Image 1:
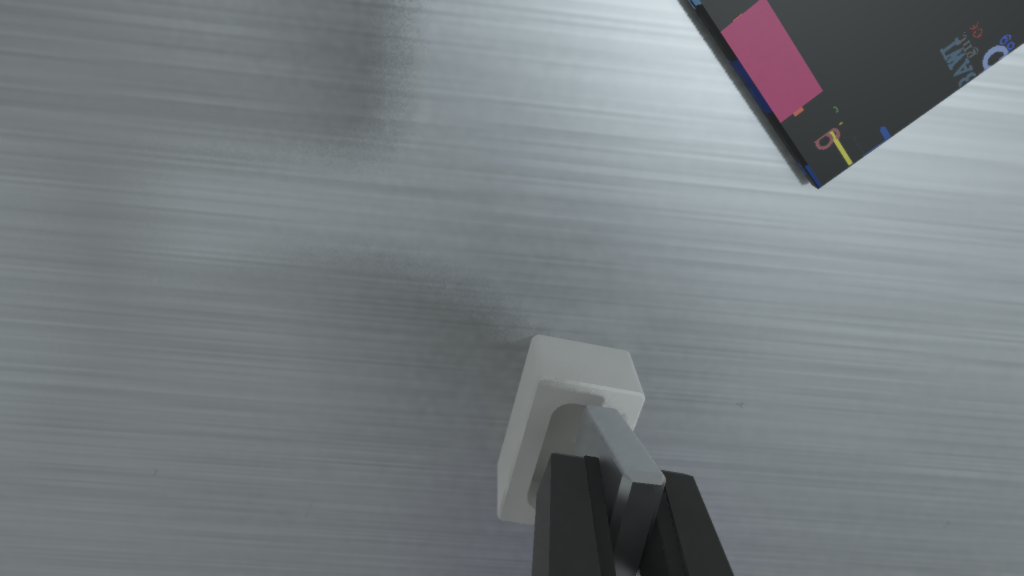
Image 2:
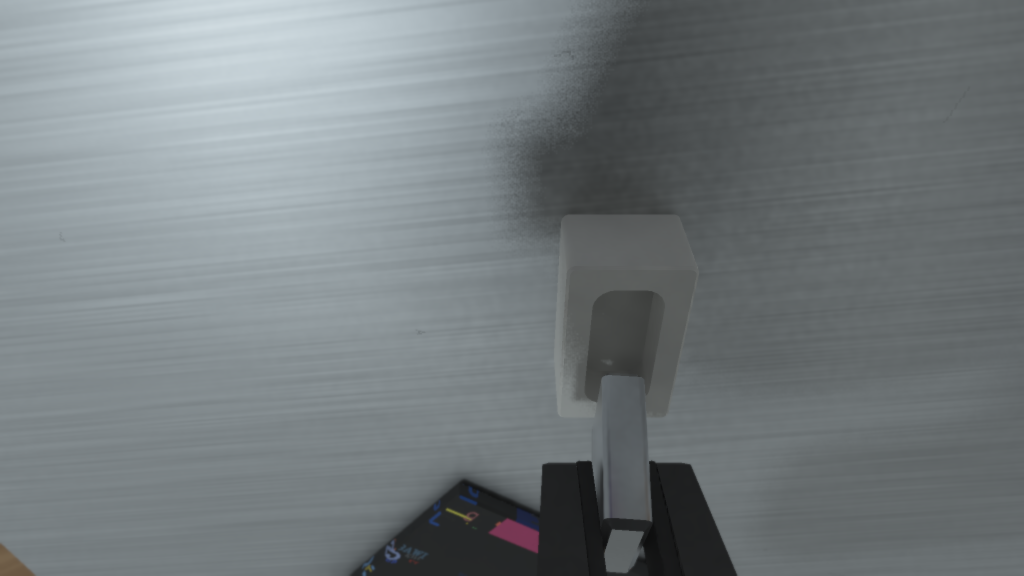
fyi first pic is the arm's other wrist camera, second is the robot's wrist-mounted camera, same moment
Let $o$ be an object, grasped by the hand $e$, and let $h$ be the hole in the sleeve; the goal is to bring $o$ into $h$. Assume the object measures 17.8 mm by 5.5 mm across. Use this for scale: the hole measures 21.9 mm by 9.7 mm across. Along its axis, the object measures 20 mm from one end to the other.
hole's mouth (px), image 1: [568, 461]
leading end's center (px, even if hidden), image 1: [587, 459]
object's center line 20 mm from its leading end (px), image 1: [629, 540]
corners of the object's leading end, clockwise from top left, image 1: [587, 408], [611, 411], [586, 507], [564, 505]
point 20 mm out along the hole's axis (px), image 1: [583, 563]
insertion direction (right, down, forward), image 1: [-0.02, -0.44, 0.90]
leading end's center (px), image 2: [615, 403]
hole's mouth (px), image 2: [622, 350]
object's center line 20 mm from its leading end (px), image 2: [619, 549]
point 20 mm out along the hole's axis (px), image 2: [644, 469]
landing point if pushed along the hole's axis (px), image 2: [611, 376]
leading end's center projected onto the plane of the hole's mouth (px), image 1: [583, 437]

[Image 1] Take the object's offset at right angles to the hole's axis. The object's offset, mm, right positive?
2.9 mm

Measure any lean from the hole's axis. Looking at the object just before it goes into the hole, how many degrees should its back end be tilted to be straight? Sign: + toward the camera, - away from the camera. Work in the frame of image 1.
-10.3°

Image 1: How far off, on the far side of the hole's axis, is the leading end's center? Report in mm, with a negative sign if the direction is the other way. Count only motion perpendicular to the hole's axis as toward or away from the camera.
-4.3

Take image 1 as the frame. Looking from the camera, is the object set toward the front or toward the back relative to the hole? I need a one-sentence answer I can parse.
It is set toward the front.

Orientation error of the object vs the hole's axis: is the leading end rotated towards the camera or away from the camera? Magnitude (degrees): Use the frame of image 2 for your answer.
towards, 11.7°

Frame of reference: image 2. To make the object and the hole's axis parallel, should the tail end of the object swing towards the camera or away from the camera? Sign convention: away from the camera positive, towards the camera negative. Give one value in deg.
-11.7

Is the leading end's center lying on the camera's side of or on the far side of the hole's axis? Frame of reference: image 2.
far side

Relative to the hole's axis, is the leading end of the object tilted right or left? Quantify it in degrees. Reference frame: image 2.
right, 6.9°

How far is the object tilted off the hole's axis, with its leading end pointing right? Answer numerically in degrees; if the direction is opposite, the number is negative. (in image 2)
6.9
